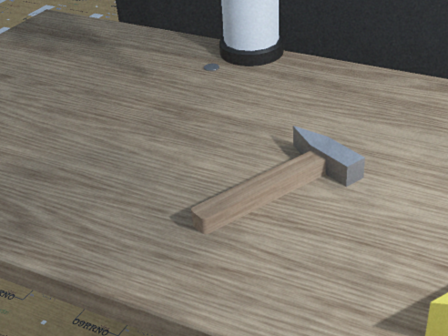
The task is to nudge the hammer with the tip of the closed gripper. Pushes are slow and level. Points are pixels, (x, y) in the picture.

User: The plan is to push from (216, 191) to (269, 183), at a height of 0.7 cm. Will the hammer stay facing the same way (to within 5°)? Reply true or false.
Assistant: false
